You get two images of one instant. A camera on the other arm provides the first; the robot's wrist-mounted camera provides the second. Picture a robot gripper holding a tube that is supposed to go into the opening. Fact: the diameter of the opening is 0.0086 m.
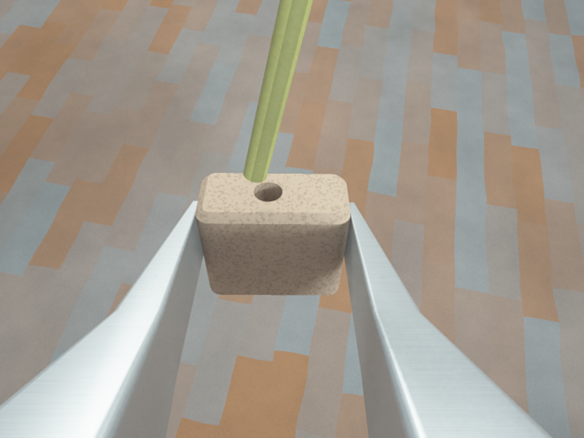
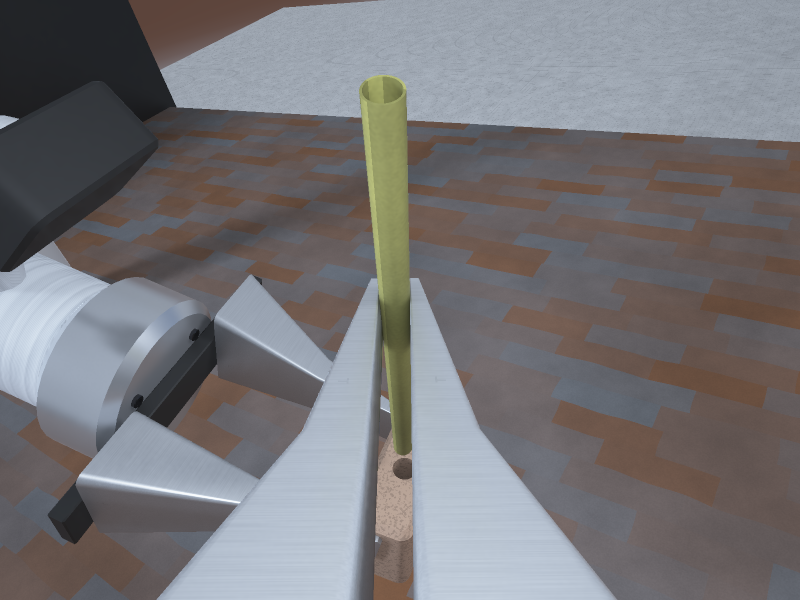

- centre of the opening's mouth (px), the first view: (268, 191)
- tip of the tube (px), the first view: (254, 174)
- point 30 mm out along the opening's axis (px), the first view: (265, 102)
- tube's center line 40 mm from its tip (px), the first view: (288, 33)
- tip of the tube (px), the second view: (403, 446)
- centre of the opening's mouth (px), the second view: (404, 468)
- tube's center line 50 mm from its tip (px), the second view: (399, 385)
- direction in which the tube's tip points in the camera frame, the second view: [0.02, 0.55, 0.84]
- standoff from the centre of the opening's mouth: 8.3 mm
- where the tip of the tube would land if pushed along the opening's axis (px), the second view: (402, 458)
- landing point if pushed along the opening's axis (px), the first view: (256, 196)
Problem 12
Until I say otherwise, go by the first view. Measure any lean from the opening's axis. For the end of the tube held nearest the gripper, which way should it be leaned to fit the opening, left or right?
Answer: left
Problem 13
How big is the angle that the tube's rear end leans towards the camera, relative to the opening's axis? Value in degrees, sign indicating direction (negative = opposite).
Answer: -1
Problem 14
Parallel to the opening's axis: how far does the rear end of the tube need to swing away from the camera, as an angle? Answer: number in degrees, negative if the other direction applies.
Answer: -1
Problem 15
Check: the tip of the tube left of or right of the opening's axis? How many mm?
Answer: left, 3.6 mm
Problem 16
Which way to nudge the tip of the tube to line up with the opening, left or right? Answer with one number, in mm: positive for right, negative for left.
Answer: 3.6
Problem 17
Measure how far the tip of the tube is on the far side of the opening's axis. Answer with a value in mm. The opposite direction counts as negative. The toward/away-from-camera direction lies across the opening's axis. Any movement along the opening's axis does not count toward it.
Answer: -1.8
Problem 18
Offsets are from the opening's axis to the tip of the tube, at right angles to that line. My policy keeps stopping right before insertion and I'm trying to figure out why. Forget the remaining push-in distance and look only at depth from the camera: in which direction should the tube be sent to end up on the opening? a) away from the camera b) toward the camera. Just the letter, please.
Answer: a
